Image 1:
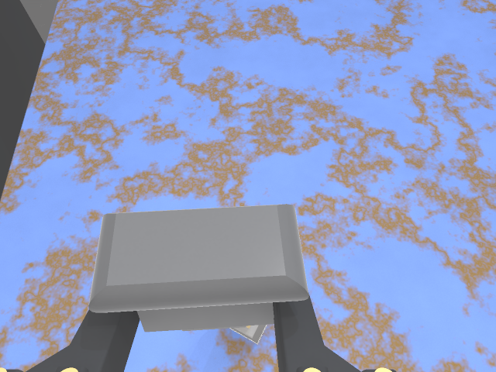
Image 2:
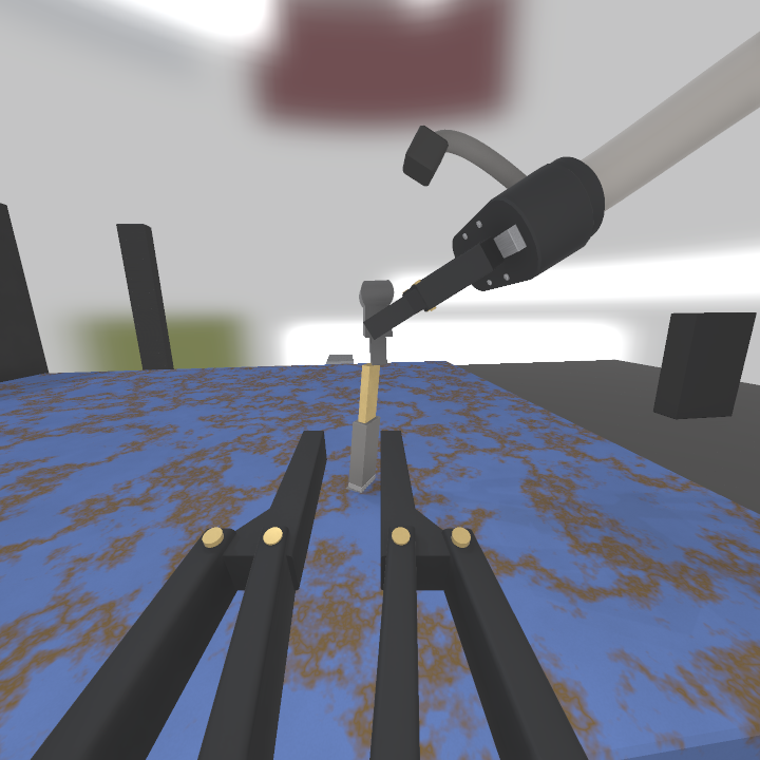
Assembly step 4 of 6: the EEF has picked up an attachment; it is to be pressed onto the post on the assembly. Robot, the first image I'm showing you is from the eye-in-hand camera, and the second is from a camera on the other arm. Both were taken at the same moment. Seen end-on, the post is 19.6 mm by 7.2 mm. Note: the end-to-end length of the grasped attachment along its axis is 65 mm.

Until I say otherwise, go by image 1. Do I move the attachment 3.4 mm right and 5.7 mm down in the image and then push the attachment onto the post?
No. That move goes the wrong way. Swing the attachment's rear end 5° left and 8° down in the image, pivoting on its leading end. Roll it 32° clockwise, as seen from its rear end. Move the attachment 3.4 mm right and 5.7 mm up in the image. Then slide it straight on.
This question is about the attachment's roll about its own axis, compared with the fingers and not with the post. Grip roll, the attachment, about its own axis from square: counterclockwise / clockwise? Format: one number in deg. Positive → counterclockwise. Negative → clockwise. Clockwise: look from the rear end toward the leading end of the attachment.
3
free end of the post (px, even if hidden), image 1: (223, 298)
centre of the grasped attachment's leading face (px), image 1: (214, 312)
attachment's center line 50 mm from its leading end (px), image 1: (202, 265)
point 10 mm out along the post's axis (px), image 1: (220, 293)
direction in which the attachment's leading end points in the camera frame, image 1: [0.00, 0.53, 0.85]
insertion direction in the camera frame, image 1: [0.08, 0.41, 0.91]
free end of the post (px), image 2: (371, 363)
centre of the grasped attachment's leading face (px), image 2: (378, 363)
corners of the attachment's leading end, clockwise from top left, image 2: (370, 361), (384, 360), (387, 364), (372, 365)
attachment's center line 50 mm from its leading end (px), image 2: (375, 302)
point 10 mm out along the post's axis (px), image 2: (372, 352)
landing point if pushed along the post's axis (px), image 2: (378, 365)
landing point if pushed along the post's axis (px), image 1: (214, 313)
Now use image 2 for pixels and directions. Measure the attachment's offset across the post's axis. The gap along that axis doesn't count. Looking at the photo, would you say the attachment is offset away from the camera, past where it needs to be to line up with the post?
No
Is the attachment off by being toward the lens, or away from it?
Toward the lens, 3.2 mm.
